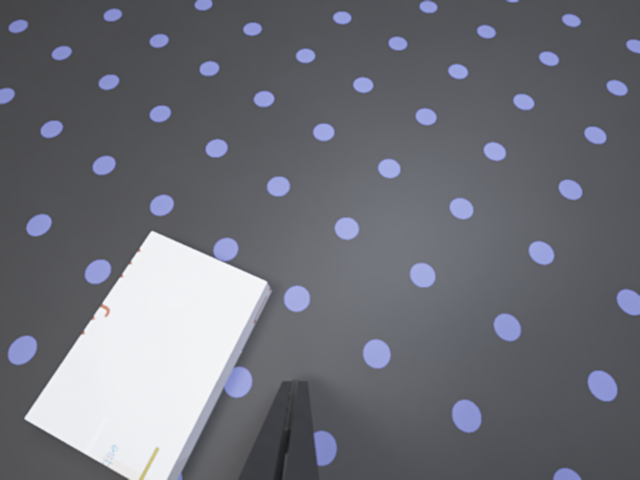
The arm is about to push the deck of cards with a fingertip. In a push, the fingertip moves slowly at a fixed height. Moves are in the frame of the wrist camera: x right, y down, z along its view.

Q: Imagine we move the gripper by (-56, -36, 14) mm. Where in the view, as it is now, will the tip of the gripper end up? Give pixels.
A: (179, 301)

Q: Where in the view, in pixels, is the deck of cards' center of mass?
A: (163, 346)

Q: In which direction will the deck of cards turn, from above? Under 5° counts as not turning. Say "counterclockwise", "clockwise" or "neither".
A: counterclockwise

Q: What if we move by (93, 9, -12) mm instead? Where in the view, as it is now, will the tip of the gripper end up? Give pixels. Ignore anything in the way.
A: (526, 424)

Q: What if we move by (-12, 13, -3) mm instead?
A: (266, 421)
